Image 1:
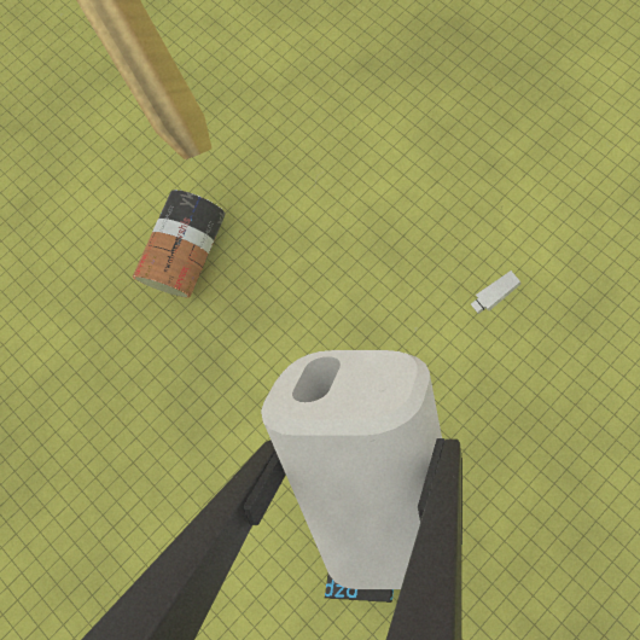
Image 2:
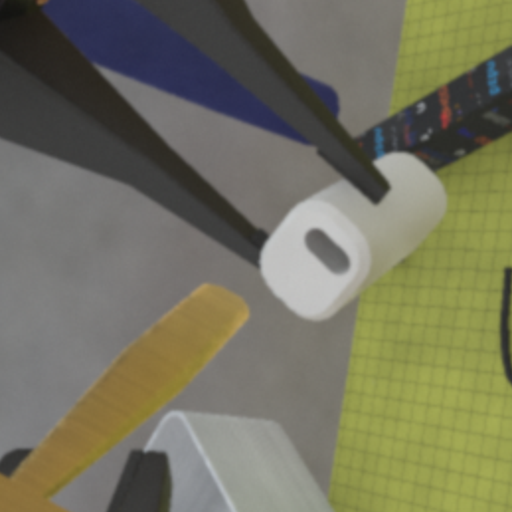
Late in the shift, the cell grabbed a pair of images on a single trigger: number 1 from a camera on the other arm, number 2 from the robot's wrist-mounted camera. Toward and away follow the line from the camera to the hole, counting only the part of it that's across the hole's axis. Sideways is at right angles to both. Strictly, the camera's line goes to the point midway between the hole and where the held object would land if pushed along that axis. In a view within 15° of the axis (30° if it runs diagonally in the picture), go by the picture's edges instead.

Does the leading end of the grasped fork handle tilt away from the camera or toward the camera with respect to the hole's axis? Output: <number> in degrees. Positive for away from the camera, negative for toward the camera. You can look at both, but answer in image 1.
-16
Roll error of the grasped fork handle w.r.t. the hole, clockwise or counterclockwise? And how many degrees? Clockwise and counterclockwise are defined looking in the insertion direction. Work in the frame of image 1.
counterclockwise, 12 degrees
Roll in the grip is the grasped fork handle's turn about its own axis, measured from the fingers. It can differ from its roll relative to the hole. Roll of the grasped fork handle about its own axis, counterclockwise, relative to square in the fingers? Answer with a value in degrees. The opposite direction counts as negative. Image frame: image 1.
-29
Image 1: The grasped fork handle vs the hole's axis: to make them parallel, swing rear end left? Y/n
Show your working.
Leading end at (198, 154)
10 mm back along its center line: (153, 75)
If it were straight, that would be at (168, 74)
The difference has a component of 15.6 px left
At about 9.07 px/mm, that's 15.6 / 9.07 = 1.7 mm
Its rear end leans asin(1.7 / 10) = 10° that way, so its leading end points right
=> no
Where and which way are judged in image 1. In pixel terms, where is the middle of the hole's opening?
(317, 378)
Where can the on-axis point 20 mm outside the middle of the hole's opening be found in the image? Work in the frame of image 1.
(284, 281)
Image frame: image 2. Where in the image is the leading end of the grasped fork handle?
(229, 297)
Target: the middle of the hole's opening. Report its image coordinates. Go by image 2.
(327, 251)
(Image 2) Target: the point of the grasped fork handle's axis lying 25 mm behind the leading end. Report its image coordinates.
(186, 338)
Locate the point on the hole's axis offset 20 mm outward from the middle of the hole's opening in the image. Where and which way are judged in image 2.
(281, 282)
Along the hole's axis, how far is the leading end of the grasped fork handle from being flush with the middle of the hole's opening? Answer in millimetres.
41.0 mm
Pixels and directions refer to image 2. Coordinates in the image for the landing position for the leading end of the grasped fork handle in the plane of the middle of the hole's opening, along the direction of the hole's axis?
(332, 231)
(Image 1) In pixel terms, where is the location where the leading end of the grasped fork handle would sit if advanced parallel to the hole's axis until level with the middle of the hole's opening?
(286, 385)
